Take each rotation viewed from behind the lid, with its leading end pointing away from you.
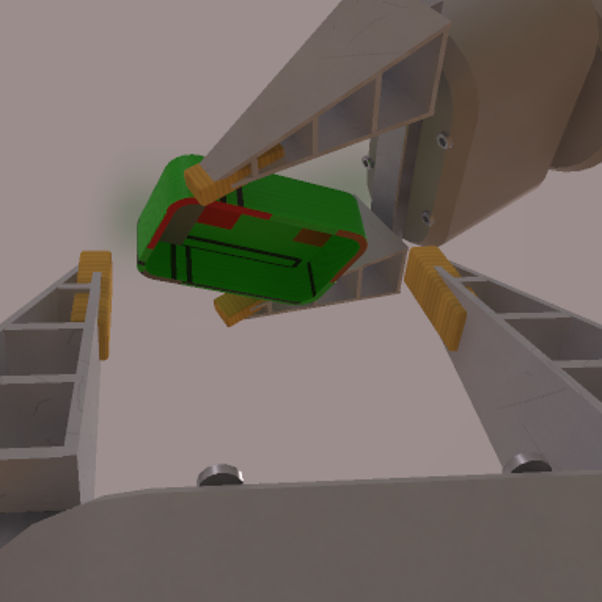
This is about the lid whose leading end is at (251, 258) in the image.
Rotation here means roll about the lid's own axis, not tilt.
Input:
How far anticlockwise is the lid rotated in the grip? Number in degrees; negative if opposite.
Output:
30
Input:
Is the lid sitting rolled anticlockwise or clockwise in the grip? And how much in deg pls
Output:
Anticlockwise, 30°
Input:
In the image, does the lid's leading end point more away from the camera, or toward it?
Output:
Toward
